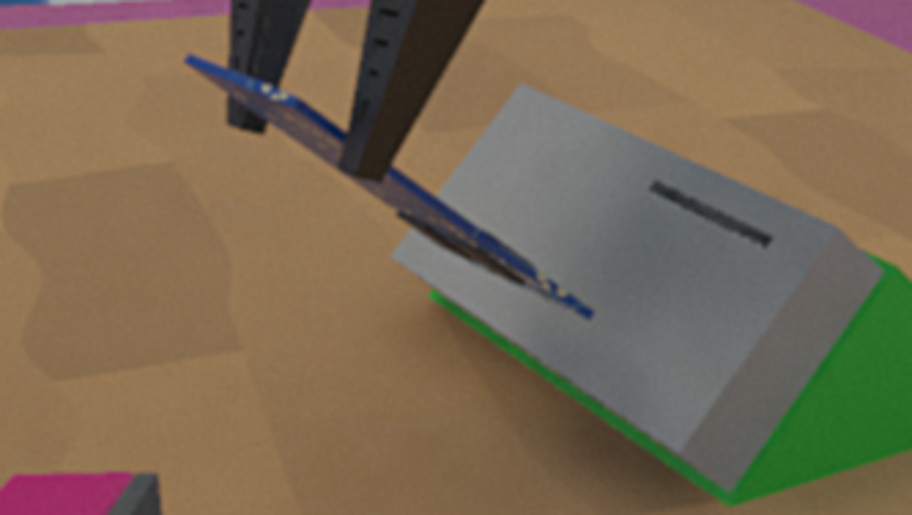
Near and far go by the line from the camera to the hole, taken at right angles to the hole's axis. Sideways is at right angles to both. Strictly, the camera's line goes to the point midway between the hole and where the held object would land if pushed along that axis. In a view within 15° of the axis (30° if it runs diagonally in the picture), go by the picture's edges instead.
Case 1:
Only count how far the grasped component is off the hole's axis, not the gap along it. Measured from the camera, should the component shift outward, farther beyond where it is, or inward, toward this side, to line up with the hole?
Inward
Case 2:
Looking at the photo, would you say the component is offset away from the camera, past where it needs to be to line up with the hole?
Yes
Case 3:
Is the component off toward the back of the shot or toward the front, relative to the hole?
Toward the back
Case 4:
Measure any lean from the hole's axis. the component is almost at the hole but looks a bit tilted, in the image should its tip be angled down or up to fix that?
its tip should be angled down.
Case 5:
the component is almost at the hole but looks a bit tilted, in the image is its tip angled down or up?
its tip is angled up.
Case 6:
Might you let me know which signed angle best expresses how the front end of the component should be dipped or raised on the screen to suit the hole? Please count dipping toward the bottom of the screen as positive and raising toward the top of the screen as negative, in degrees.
+2.1°
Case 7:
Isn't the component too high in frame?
No
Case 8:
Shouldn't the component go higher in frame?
Yes
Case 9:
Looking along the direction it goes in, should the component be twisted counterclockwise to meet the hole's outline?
No.
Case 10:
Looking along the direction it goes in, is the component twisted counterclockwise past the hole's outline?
Yes.
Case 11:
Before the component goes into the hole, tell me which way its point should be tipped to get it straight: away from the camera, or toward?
Toward
